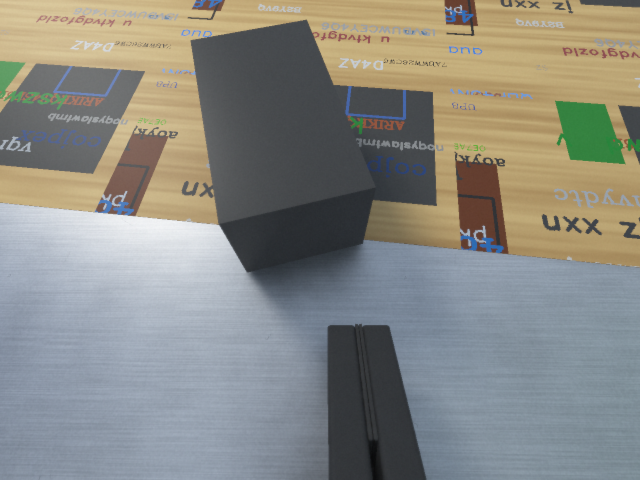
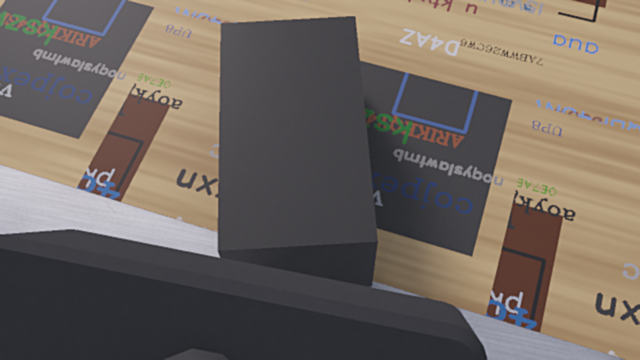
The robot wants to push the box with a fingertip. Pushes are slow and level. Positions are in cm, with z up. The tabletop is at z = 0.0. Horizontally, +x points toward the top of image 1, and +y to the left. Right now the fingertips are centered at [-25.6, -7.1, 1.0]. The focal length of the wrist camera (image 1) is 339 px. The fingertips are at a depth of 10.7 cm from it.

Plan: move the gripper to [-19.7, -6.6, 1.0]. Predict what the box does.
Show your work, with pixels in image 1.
The push goes from [356, 352] to [336, 196].
In image 1, it goes mostly up.
The center of mass is at [277, 143]. Projected to the push's height, it's at [280, 159].
The push's line passes right of the center of mass.
Pushing up, right of the center of mass, turns it counterclockwise.
Answer: It slides, and turns counterclockwise by about 10° (seen from above).
